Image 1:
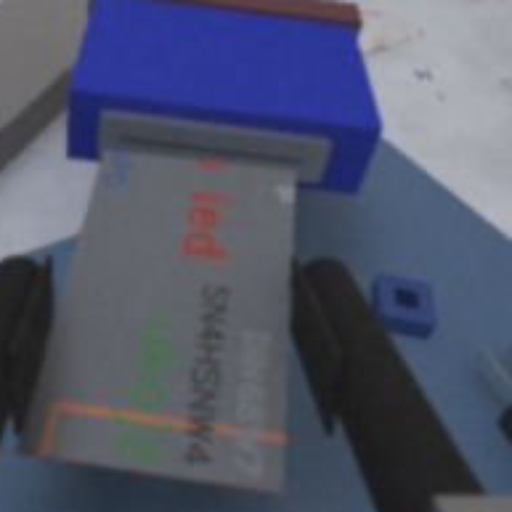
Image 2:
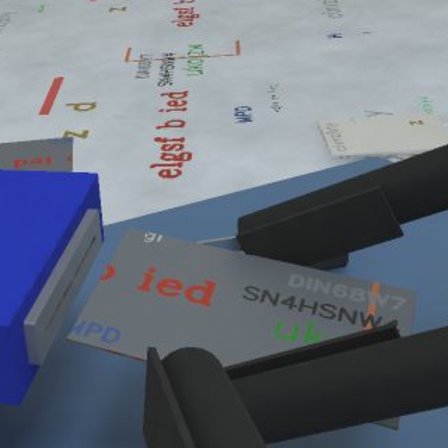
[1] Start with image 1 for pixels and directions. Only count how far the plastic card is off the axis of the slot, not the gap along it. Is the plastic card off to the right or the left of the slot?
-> It's off to the left.
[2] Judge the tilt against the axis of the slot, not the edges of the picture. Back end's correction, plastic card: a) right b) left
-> a
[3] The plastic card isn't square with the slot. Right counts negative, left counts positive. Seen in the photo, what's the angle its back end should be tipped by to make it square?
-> -6°
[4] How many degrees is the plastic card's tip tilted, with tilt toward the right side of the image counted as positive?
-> 6°
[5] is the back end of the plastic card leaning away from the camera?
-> yes
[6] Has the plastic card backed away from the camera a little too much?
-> No
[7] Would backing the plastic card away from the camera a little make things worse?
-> No
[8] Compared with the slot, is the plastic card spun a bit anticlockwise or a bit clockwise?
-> anticlockwise
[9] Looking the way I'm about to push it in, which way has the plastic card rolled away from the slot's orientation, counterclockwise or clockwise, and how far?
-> Counterclockwise, 6°.
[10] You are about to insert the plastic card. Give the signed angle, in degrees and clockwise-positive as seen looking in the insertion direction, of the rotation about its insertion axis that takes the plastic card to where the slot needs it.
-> +6°
